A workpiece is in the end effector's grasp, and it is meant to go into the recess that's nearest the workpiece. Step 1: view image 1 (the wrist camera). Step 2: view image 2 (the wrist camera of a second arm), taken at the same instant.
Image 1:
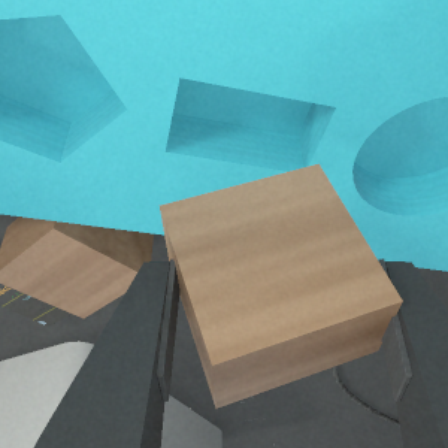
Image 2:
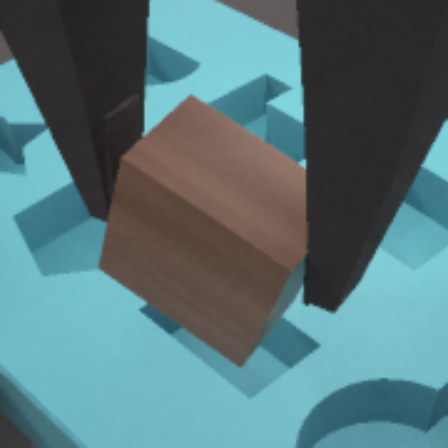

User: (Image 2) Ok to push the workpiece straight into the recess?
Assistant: No. Swing the workpiece's rear end 13° left and 13° to the far side, pivoting on its leading end. Turn it 14° clockwise, as seen from its rear end. Shift the workpiece 6.1 mm right and 5.4 mm to the far side. Then guide it straight in.

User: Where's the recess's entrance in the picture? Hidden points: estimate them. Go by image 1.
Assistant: (247, 130)

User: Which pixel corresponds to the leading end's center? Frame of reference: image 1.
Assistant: (241, 214)

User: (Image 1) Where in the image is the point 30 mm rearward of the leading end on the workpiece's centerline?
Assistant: (297, 339)

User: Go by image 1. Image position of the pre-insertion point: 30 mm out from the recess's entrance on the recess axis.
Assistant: (254, 233)

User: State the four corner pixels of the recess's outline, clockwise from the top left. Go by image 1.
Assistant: (179, 77), (336, 107), (304, 174), (165, 151)

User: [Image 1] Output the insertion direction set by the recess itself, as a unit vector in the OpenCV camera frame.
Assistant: [-0.03, -0.74, 0.67]

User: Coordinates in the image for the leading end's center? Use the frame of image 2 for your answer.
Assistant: (197, 283)

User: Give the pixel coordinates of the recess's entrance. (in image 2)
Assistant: (228, 326)

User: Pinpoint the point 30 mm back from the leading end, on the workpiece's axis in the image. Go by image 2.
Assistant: (233, 190)

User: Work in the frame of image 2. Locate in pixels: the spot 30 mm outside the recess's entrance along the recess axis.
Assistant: (228, 220)

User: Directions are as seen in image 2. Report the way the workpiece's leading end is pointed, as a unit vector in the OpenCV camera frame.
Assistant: [-0.22, 0.37, 0.90]

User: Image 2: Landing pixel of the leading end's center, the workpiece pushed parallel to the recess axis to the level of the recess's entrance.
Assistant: (200, 346)

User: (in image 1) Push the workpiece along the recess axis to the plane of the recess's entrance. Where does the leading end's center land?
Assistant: (238, 156)
